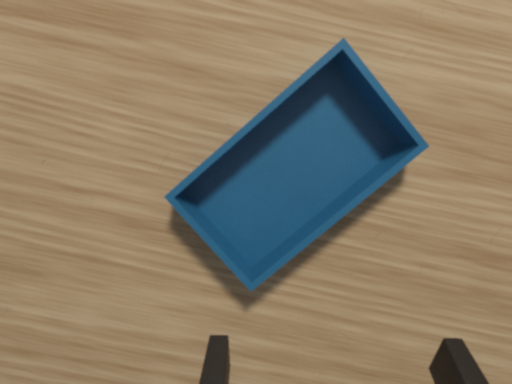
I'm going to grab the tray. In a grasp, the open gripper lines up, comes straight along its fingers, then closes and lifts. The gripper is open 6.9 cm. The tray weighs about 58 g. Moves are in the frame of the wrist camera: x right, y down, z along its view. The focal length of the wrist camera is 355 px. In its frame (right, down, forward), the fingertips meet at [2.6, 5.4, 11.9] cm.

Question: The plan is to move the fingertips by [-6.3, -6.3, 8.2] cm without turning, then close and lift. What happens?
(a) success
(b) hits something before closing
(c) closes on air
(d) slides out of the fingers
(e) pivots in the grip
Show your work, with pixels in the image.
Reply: Open fingertips: [128, 175] and [250, 176]
Their height above the table: 1.9 cm
Way in: clear.
The fingers overlap it by 1.3 cm from their tips.
Width at the pads: 2.6 cm
Once gripped, the pads press on it about 15° from head-on.
Weight: about 58 g
Center of mass: [291, 168]
The pads can hold that.
Answer: a
